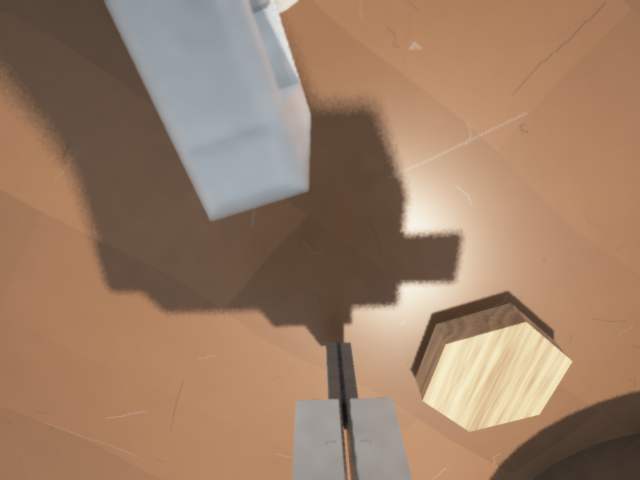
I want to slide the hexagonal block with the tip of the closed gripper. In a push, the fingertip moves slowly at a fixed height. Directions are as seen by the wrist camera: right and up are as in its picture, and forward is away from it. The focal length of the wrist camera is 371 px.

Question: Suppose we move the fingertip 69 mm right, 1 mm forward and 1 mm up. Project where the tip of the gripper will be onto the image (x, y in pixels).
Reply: (500, 349)

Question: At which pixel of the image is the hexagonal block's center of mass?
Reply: (489, 370)

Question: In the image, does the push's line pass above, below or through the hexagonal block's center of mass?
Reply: Above it

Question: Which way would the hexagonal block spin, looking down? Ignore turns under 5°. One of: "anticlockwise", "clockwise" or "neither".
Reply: clockwise
